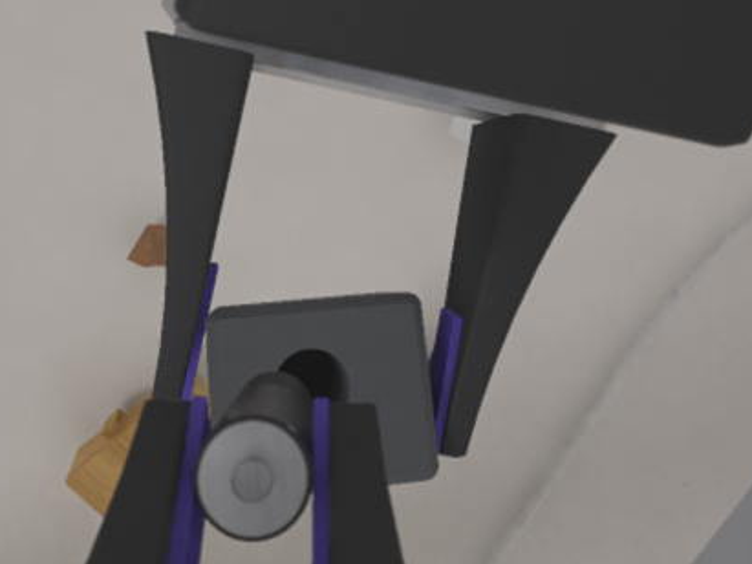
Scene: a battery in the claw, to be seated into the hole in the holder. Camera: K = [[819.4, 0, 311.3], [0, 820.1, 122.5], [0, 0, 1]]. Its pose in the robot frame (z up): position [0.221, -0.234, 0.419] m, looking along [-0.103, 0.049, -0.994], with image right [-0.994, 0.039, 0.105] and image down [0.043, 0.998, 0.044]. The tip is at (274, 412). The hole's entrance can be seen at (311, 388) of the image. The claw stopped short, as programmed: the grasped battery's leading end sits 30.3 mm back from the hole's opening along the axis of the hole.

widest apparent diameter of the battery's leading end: 84 px
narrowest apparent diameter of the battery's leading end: 79 px
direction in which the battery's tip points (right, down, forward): [0.01, 0.19, 0.98]
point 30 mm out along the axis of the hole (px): (326, 408)
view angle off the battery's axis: 9°
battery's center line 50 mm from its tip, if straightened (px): (294, 473)

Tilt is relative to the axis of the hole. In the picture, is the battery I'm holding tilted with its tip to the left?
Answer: No

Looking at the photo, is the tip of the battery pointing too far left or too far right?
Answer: It's pointing too far right.

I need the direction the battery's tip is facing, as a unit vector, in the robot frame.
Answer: [-0.10, 0.24, -0.97]

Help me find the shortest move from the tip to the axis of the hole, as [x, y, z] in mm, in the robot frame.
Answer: [-9.5, 0.0, 0.0]

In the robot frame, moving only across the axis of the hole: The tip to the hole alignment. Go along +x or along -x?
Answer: -x

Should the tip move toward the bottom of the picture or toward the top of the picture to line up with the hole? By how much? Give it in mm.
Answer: up, 0.6 mm

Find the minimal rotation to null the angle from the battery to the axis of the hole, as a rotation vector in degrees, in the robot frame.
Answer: [0, -5, -1]
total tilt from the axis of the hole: 6°
